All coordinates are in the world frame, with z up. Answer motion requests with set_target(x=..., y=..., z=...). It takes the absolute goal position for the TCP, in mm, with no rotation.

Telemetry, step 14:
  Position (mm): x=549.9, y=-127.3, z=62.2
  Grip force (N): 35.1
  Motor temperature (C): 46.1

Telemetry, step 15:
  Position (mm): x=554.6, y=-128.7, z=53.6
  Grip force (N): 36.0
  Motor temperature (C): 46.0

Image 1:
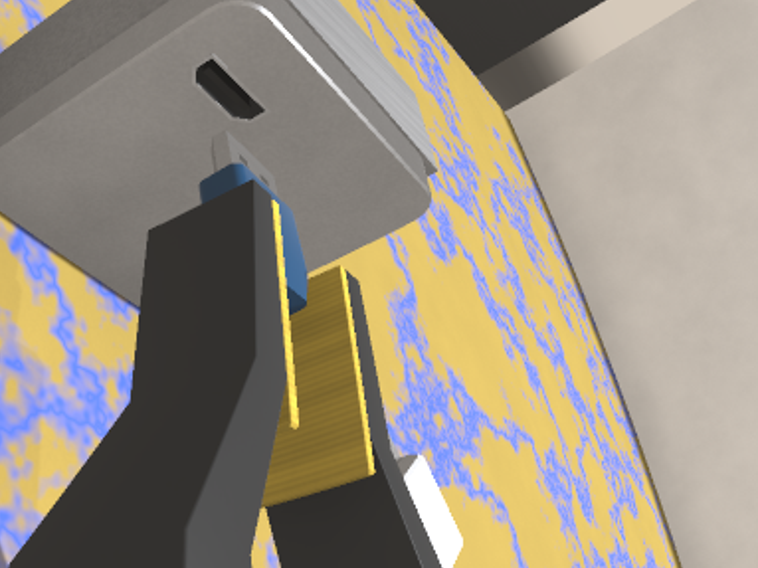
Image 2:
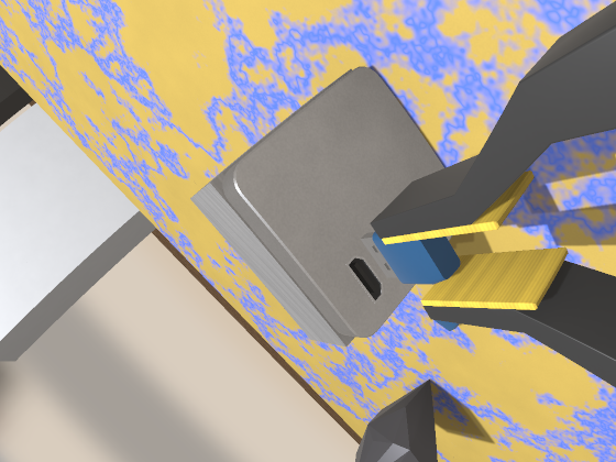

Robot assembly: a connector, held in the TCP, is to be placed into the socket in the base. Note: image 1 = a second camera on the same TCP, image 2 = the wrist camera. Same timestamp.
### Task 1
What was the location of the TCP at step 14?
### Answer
x=549.9, y=-127.3, z=62.2

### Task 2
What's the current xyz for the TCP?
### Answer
x=554.6, y=-128.7, z=53.6
